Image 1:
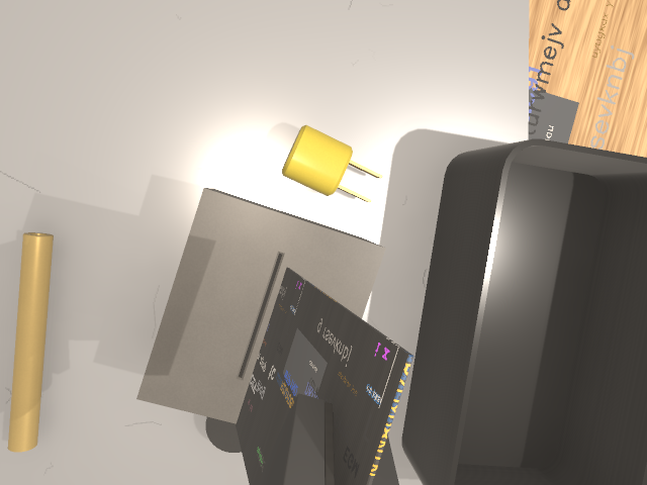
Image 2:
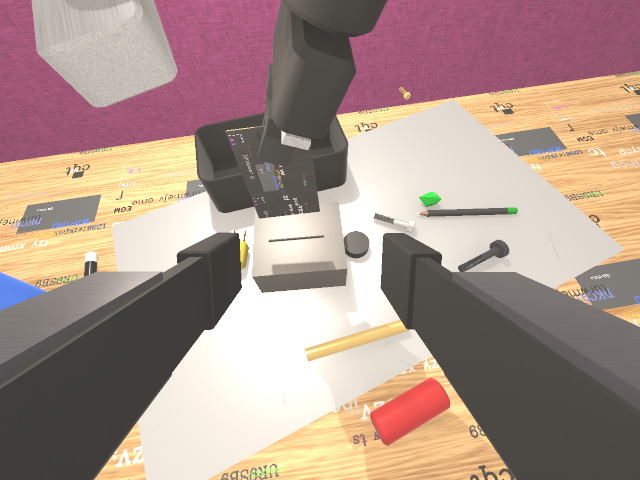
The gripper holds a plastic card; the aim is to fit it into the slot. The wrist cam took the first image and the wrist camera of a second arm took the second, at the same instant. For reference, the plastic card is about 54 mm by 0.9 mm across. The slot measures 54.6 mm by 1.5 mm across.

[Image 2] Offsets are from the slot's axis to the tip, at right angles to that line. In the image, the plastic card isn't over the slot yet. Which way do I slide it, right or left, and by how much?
Right, 1.3 mm
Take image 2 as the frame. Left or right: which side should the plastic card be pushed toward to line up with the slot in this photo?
right
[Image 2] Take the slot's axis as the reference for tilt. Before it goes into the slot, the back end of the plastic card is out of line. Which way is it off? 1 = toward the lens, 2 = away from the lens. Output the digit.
2
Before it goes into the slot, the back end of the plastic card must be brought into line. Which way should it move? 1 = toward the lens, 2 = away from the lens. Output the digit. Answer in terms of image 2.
1
